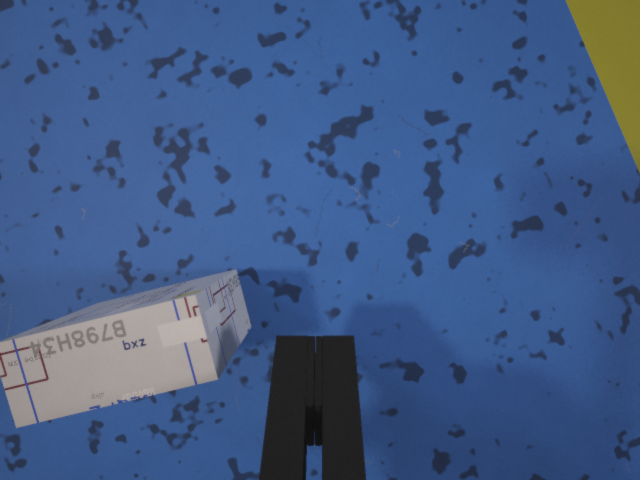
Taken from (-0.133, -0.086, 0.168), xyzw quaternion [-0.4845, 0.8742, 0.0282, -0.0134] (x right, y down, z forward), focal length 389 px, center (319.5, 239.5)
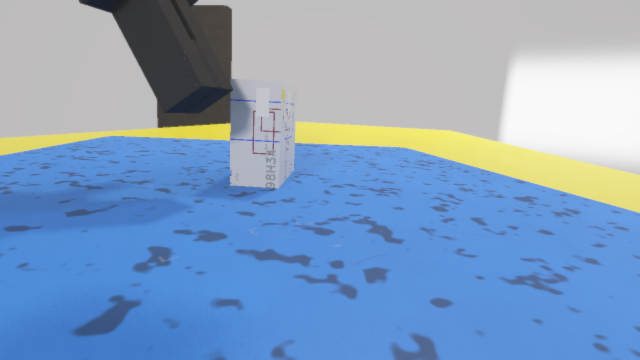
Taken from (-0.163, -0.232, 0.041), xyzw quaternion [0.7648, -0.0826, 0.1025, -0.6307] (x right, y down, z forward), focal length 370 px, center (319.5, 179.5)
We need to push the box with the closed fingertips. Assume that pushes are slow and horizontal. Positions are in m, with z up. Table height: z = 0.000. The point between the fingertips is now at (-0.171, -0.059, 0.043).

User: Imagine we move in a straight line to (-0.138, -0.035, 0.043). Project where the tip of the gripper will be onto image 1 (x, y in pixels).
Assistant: (197, 312)

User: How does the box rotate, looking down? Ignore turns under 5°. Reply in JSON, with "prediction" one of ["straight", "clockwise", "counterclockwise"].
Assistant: {"prediction": "counterclockwise"}
